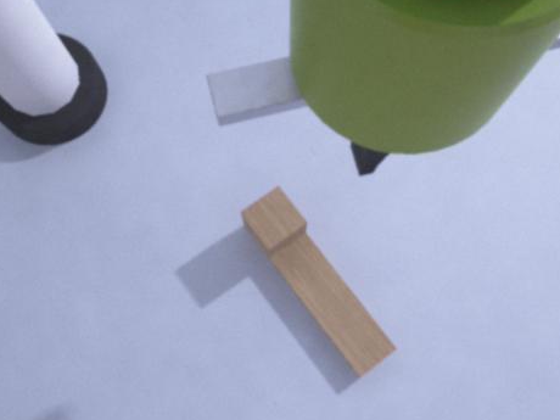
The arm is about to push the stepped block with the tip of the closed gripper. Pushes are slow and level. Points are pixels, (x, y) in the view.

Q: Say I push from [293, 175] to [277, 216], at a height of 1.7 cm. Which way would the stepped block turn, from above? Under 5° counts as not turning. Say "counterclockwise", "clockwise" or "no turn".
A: counterclockwise
